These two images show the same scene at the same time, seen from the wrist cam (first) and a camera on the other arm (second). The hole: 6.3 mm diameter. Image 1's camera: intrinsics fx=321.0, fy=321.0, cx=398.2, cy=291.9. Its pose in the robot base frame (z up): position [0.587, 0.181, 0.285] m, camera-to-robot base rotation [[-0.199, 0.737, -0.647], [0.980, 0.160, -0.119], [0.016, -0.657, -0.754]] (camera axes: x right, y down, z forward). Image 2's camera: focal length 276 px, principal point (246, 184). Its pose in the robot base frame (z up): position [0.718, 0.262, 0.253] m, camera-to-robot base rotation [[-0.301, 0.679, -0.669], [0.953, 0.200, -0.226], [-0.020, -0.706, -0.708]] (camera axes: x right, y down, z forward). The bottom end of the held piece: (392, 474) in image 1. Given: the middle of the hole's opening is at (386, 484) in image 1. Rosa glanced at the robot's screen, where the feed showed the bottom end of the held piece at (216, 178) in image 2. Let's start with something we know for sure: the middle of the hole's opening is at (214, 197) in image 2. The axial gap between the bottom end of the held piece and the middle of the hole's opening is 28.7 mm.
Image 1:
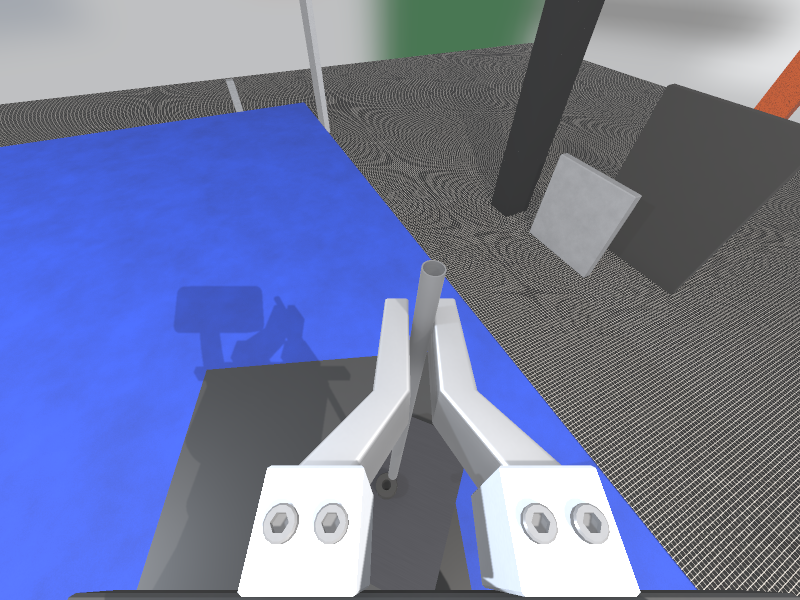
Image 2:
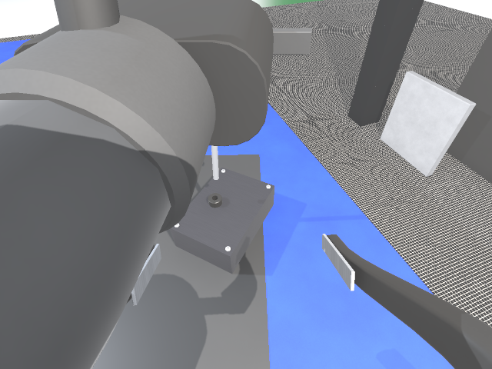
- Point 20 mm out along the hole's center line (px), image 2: (212, 184)
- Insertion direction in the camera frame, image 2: [0.02, 0.71, 0.71]
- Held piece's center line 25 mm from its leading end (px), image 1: (395, 462)
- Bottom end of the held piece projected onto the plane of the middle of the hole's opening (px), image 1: (392, 484)
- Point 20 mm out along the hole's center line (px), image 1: (386, 478)
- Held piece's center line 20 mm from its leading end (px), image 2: (215, 161)
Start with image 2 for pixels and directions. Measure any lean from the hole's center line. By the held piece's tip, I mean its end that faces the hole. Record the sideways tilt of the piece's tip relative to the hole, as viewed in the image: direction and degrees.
Left, 3°
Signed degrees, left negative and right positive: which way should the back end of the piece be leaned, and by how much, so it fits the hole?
-3°
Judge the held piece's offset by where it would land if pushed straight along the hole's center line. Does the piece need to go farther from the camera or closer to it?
Farther from the camera, by 1 mm.
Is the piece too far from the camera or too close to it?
Too close to the camera, by 1 mm.
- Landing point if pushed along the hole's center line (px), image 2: (218, 198)
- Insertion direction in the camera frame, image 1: [-0.02, 0.66, 0.75]
